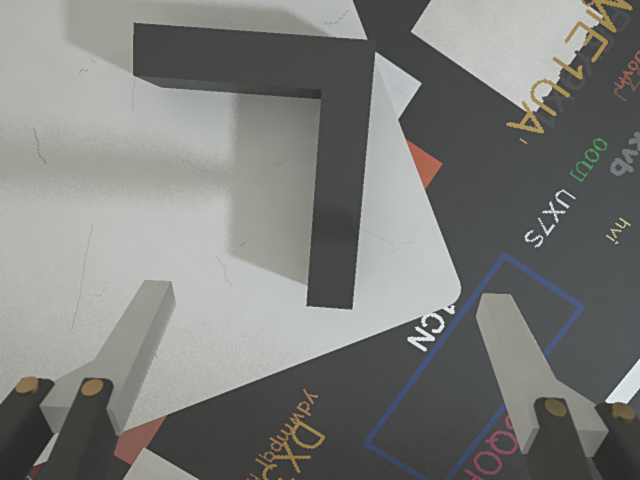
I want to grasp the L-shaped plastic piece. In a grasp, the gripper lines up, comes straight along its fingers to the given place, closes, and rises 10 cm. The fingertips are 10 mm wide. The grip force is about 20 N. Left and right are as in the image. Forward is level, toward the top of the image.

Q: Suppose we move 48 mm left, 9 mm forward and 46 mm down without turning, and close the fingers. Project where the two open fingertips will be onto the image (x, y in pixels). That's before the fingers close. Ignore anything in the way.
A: (92, 239) and (324, 248)

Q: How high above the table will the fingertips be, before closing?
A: 18 mm

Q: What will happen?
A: A finger hits the L-shaped plastic piece on the way in.

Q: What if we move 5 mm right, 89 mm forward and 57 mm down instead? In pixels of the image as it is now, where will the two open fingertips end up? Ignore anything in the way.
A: (220, 38) and (458, 45)

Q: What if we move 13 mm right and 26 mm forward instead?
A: (212, 211) and (527, 223)
